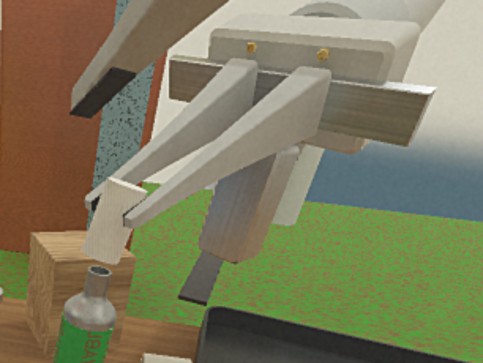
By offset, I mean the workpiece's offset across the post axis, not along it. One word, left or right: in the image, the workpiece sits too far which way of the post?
left
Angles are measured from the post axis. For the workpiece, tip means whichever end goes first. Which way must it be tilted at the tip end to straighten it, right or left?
right
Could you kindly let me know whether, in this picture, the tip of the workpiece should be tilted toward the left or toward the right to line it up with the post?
The tip should be tilted toward the right.
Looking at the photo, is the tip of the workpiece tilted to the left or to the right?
To the left.
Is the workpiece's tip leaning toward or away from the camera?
It's leaning toward the camera.
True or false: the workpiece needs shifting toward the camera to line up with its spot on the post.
False
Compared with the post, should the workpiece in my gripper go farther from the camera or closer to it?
It should go farther from the camera.
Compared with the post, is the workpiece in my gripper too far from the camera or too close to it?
It's too close to the camera.
